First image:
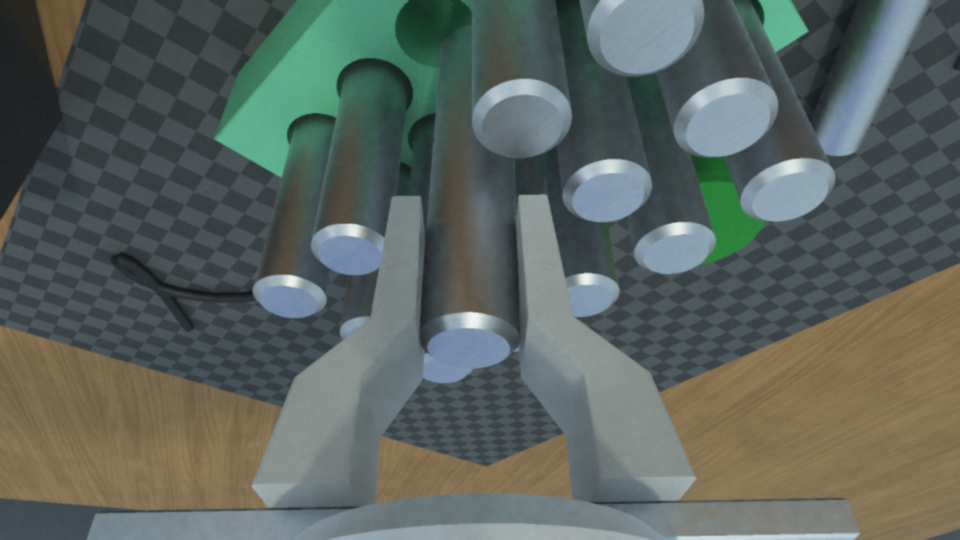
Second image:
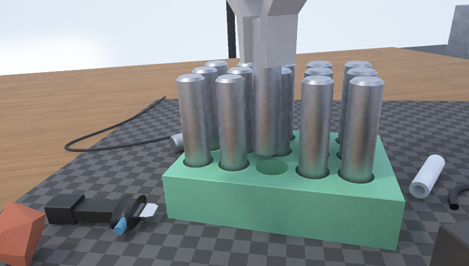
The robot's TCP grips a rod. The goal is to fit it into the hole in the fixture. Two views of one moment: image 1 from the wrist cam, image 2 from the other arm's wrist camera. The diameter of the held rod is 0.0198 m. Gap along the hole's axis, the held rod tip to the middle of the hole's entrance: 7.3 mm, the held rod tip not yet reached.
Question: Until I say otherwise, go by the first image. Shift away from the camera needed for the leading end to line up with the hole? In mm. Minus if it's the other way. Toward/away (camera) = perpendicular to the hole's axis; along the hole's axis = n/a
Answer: -1.4
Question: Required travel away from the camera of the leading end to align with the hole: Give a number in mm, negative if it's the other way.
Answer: -1.4
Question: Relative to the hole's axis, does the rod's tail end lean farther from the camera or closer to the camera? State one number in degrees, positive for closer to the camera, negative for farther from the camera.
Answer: -1
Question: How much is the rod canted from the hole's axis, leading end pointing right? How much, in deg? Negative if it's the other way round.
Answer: 1
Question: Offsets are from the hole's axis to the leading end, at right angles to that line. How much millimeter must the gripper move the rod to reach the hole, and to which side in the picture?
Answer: 11.3 mm to the left
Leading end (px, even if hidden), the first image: (476, 52)
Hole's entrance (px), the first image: (436, 31)
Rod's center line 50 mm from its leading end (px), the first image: (472, 181)
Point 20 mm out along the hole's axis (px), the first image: (434, 74)
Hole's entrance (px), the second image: (271, 167)
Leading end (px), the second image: (265, 151)
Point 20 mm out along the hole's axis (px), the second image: (272, 141)
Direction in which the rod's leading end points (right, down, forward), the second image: [0.02, 0.92, 0.38]
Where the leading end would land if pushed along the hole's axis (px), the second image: (265, 160)
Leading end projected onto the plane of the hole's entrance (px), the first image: (475, 37)
